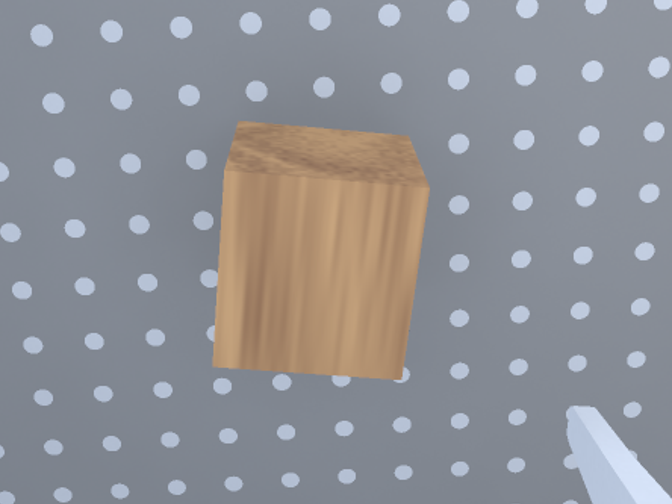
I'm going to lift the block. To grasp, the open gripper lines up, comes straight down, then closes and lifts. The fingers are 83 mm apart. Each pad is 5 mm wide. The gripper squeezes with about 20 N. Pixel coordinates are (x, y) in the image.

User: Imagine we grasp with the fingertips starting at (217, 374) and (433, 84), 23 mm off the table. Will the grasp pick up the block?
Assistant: Yes
